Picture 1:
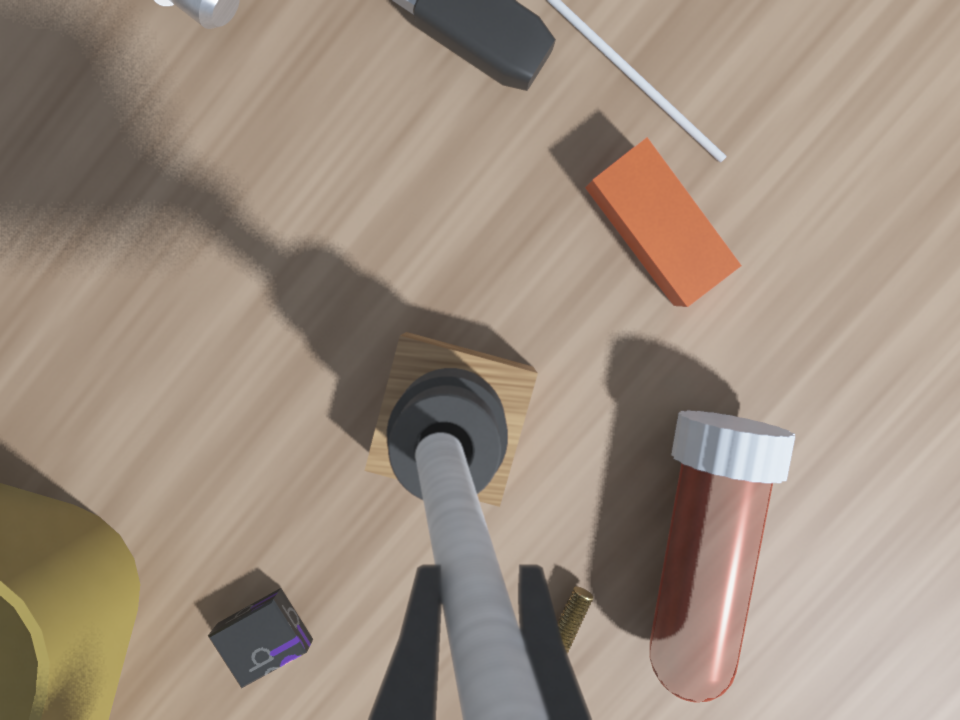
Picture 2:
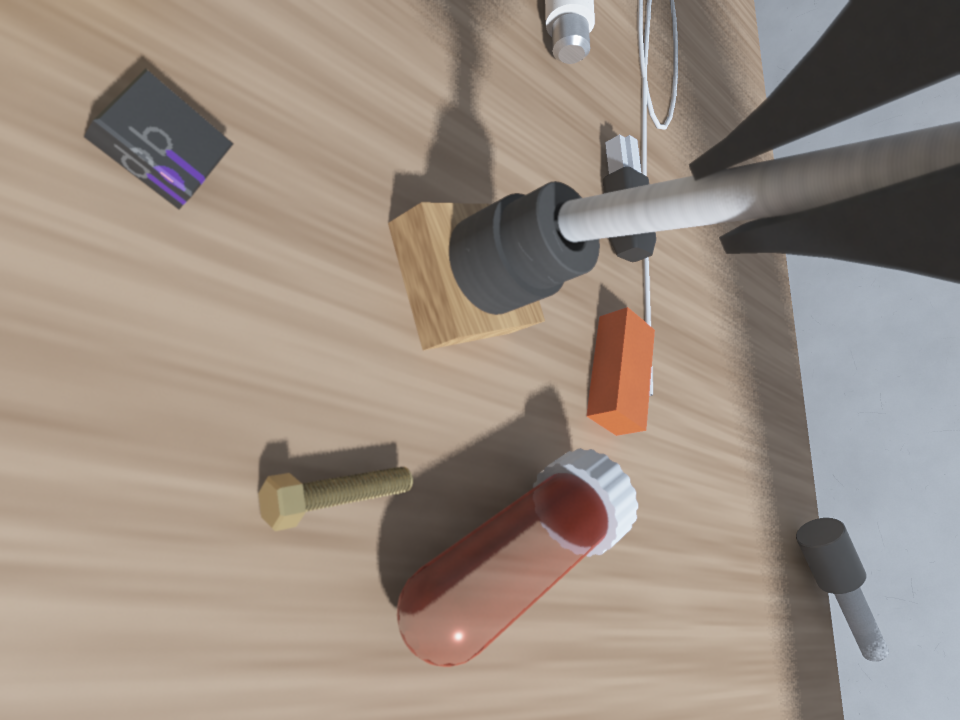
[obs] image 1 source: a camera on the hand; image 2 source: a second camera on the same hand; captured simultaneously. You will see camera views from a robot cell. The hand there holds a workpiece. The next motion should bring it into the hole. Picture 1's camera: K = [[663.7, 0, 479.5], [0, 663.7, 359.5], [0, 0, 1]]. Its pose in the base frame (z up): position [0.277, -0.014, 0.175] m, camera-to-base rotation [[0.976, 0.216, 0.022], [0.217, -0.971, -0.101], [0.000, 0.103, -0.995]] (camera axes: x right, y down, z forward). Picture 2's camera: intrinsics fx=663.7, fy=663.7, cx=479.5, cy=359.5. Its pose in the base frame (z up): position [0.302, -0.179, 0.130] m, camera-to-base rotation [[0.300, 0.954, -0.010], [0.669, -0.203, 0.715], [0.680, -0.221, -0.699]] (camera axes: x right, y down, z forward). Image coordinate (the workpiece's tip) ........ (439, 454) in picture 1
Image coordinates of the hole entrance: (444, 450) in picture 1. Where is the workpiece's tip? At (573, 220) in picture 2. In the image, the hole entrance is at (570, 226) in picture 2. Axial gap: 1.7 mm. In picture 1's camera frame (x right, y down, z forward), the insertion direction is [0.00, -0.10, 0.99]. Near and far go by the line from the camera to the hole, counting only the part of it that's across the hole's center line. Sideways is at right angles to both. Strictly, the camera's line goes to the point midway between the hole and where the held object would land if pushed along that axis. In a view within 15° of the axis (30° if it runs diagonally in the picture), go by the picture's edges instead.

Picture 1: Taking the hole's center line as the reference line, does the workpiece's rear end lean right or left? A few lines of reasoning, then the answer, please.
Tip at (439, 454)
50 mm back along its center line: (486, 643)
If it were straight, that would be at (414, 551)
The difference has a component of 70.0 px right
At about 7.79 px/mm, that's 70.0 / 7.79 = 9.0 mm
Its rear end leans asin(9.0 / 50) = 10° that way, so its tip points left
Answer: right

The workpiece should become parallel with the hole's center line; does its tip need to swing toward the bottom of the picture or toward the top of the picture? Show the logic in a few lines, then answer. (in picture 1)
Tip at (439, 454)
50 mm back along its center line: (486, 643)
If it were straight, that would be at (414, 551)
The difference has a component of 102.1 px toward the bottom of the picture
At about 7.46 px/mm, that's 102.1 / 7.46 = 13.7 mm
Its rear end leans asin(13.7 / 50) = 16° that way, so its tip points toward the top of the picture
Answer: down

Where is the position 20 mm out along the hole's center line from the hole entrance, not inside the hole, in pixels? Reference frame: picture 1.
(438, 477)

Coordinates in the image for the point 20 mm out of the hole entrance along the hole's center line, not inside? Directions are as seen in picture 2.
(643, 193)

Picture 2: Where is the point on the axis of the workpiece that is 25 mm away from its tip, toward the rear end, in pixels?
(657, 207)

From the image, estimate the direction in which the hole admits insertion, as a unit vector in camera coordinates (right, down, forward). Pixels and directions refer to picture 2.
[-0.68, 0.22, 0.70]

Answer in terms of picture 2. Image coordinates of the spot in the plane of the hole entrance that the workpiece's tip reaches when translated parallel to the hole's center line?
(568, 223)

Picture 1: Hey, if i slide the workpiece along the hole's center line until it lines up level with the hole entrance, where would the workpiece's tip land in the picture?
(439, 451)
